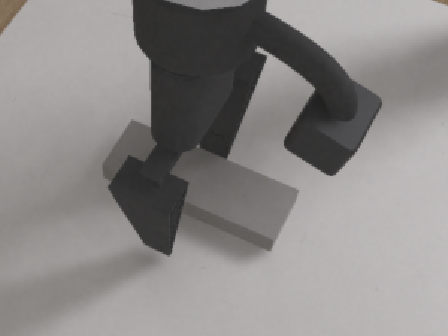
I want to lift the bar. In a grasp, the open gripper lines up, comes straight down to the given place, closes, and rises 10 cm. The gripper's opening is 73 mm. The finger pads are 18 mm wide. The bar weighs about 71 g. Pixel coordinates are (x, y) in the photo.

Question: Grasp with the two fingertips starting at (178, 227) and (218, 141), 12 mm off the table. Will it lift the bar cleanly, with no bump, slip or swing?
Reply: Yes
